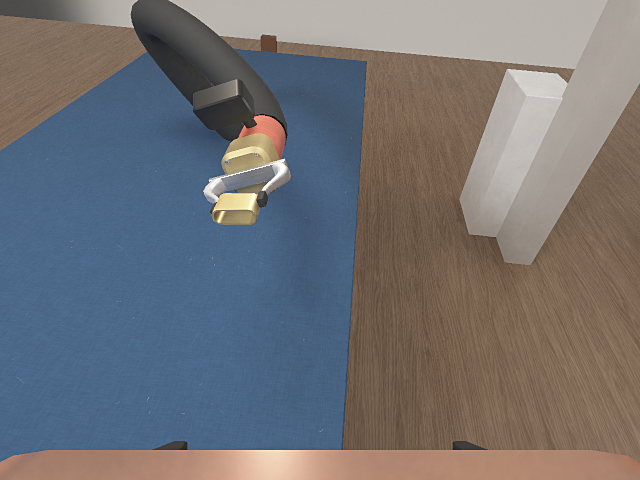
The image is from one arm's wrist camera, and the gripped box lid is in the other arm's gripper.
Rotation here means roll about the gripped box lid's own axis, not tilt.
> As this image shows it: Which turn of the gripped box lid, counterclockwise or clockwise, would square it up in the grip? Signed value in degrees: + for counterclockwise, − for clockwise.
16
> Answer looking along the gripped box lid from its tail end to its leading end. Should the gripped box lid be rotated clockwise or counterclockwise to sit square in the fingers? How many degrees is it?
16° clockwise
